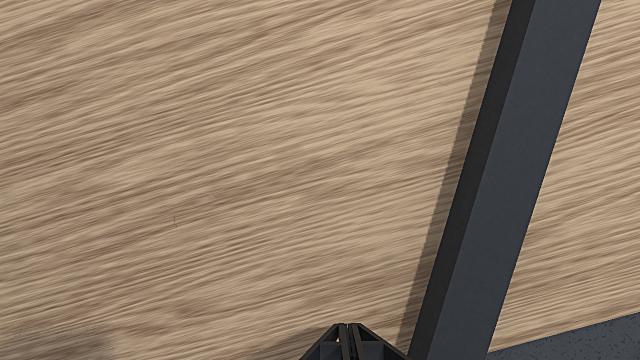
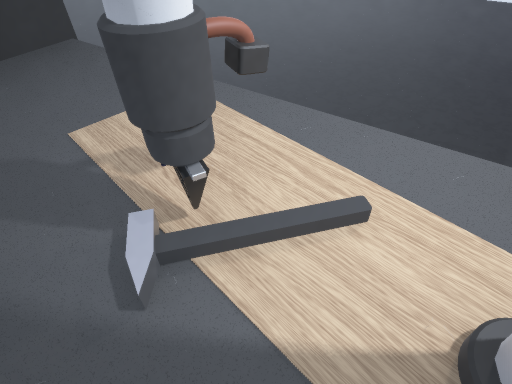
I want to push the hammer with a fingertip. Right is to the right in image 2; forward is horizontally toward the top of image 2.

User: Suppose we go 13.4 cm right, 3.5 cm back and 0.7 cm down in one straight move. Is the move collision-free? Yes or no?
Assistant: No
